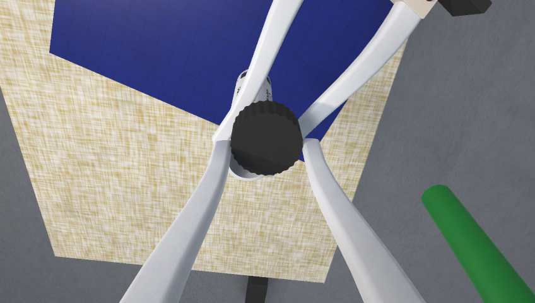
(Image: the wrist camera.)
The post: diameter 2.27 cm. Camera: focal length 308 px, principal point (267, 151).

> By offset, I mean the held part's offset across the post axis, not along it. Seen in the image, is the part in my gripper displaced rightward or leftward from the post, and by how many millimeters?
Rightward, 7.7 mm

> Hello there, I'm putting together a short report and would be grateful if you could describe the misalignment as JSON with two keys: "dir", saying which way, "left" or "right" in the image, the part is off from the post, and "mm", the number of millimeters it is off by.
{"dir": "right", "mm": 7.7}

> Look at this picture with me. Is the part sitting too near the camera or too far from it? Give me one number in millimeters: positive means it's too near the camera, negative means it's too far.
+16.8 mm

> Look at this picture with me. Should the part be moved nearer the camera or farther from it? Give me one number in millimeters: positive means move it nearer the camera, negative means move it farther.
-16.8 mm

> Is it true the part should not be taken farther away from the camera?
No
